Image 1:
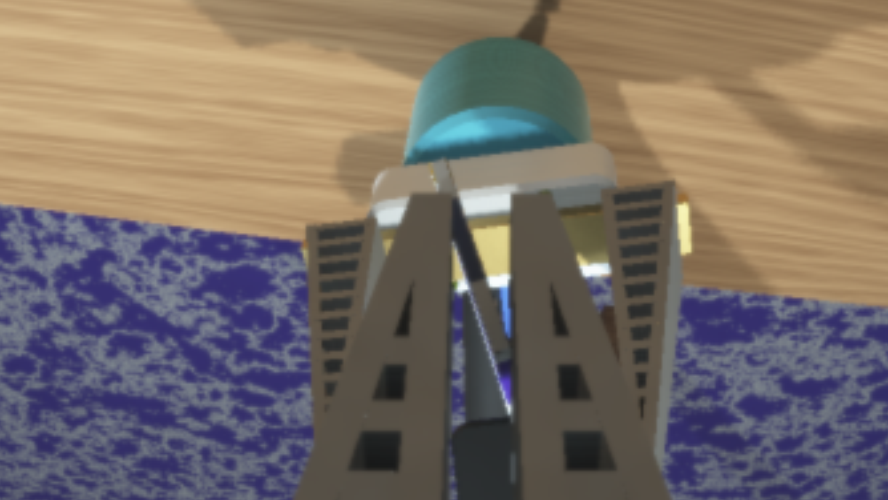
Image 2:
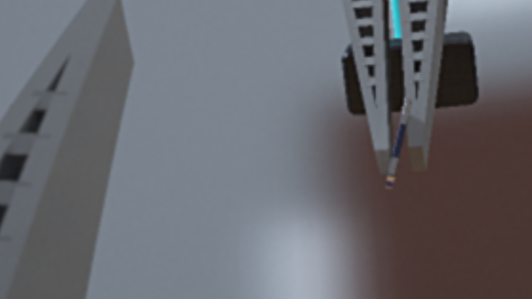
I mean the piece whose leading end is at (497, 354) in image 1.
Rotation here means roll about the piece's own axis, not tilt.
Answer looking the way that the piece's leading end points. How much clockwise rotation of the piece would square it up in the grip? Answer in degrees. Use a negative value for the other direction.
17
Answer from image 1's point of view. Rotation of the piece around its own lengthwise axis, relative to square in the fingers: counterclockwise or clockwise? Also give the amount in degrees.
Counterclockwise, 17°
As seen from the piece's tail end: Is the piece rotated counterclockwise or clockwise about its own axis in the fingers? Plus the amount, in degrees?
Counterclockwise, 17°
